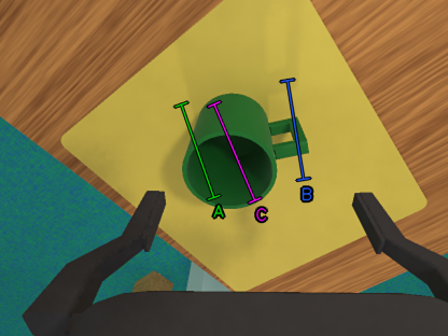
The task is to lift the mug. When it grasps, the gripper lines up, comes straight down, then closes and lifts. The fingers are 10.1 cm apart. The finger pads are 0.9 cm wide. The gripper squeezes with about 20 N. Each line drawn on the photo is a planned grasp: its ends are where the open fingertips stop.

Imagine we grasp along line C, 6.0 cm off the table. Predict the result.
It's held firmly, and lifts cleanly.
